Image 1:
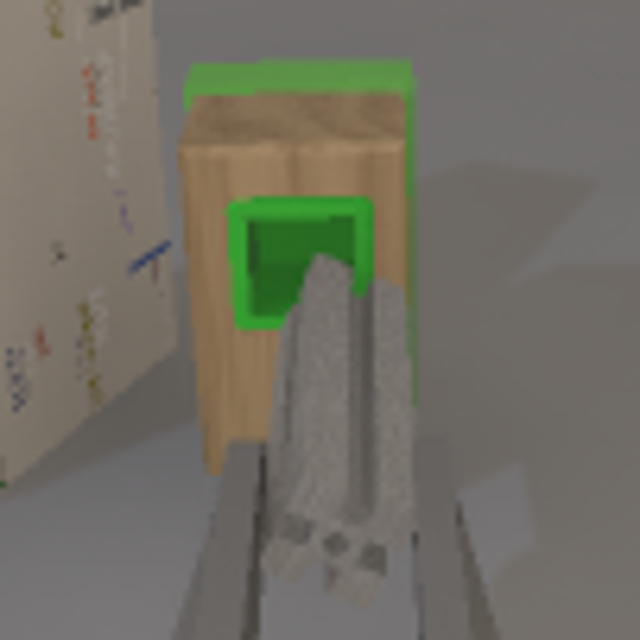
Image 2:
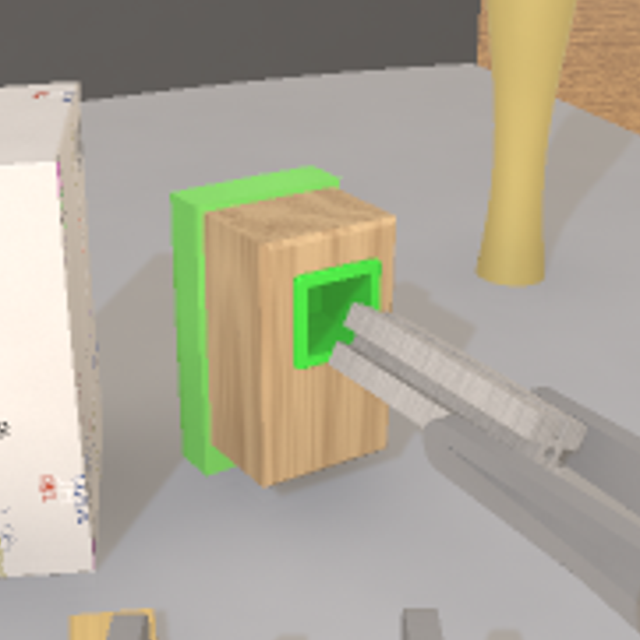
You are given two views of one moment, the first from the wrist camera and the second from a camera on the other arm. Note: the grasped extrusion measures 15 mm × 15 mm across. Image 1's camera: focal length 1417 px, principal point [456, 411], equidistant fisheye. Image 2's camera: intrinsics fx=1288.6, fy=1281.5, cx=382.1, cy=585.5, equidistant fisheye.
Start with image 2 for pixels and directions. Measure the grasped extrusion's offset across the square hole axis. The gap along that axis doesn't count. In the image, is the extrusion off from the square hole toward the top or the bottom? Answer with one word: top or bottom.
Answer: bottom
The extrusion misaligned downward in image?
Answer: Yes
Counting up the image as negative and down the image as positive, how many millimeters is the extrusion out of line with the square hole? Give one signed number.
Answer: +1.7 mm
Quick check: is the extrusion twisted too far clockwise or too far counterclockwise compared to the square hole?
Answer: clockwise
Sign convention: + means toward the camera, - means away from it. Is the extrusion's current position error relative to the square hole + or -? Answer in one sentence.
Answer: The error is -.
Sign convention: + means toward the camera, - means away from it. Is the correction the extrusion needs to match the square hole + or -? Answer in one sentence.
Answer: The correction is +.
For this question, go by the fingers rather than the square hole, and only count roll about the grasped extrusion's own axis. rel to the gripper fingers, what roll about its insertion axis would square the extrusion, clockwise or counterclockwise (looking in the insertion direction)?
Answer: counterclockwise
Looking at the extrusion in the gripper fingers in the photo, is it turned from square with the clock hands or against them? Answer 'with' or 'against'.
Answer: with
